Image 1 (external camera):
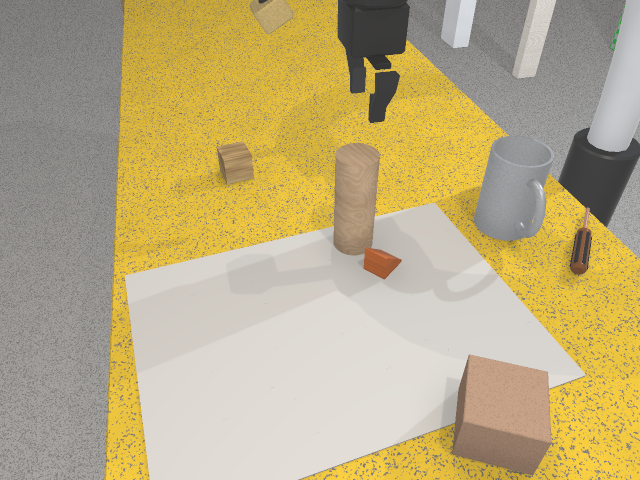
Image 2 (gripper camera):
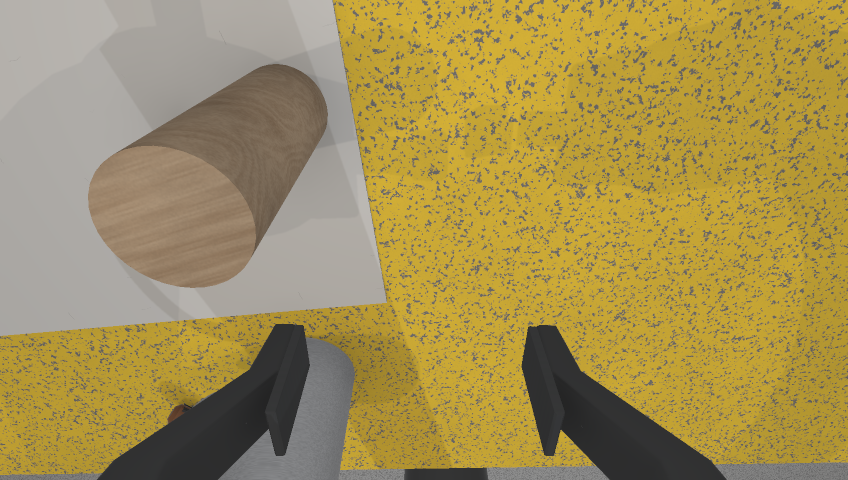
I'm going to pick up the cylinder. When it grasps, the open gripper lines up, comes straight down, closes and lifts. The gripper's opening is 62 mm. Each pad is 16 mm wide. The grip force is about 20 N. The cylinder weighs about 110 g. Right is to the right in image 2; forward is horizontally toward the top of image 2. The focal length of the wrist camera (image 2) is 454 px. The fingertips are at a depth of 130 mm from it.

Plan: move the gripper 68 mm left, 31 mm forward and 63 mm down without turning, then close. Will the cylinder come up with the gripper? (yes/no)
yes

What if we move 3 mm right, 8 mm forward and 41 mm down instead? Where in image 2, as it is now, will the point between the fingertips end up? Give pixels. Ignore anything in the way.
[424, 246]

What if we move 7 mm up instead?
[416, 364]

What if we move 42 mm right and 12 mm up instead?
[573, 377]

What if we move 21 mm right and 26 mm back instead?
[482, 406]
